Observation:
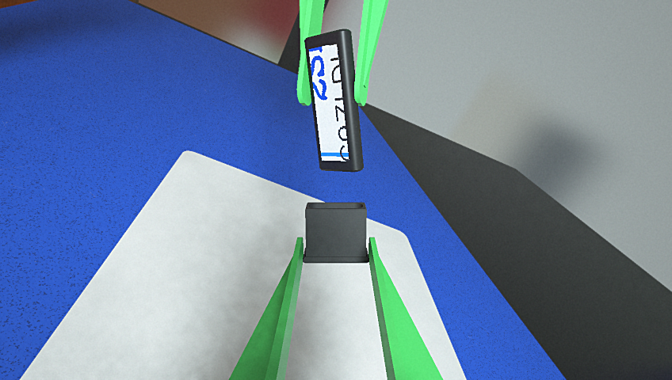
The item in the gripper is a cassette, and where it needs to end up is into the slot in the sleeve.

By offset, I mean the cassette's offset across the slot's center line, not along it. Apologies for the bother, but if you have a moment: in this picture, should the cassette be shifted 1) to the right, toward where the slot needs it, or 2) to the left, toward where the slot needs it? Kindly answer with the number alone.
2
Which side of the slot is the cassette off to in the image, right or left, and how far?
Right, 2.4 mm
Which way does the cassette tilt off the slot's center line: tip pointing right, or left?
Right
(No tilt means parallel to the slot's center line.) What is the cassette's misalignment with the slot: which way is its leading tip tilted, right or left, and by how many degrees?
Right, 6 degrees
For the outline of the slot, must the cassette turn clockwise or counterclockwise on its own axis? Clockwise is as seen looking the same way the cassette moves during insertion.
Counterclockwise
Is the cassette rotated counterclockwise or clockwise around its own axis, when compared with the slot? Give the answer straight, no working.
Clockwise
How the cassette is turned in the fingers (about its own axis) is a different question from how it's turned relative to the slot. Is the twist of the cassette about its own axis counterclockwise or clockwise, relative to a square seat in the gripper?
Clockwise
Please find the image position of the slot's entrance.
(336, 205)
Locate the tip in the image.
(341, 170)
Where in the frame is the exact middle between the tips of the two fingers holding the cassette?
(330, 104)
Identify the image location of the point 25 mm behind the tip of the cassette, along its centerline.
(335, 114)
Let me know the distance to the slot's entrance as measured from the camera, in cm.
18.1 cm
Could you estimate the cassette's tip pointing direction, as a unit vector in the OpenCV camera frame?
[0.11, 0.97, 0.23]
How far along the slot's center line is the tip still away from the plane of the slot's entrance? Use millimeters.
16.6 mm
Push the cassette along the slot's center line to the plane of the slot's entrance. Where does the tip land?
(341, 205)
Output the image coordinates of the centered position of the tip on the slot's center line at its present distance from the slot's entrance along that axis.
(336, 170)
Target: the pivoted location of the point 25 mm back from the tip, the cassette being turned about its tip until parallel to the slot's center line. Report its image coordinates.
(341, 113)
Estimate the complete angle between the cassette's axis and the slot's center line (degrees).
6 deg
